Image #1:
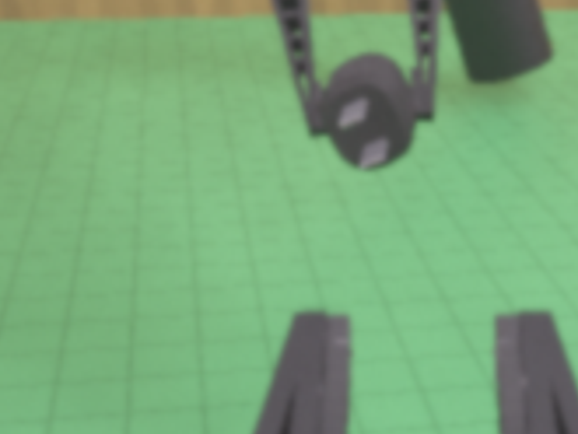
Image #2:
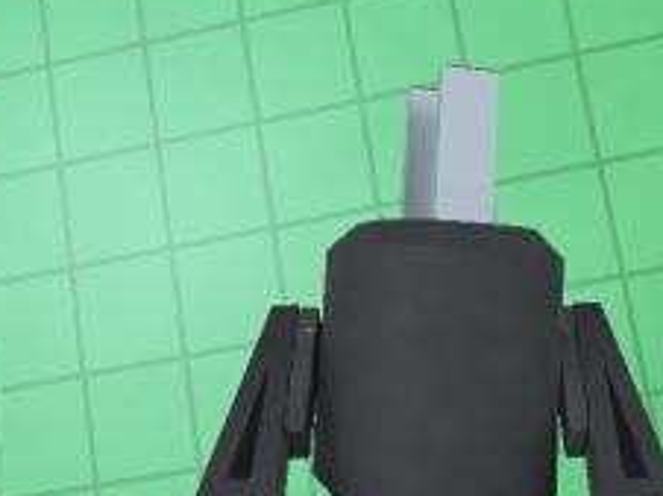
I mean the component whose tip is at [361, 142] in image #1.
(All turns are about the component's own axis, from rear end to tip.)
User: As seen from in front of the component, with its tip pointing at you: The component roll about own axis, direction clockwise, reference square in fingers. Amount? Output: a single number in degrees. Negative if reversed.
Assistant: -17
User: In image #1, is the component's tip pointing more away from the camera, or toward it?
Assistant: Toward
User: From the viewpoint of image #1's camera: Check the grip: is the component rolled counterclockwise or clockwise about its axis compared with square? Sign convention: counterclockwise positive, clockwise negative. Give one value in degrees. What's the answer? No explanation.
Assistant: 17
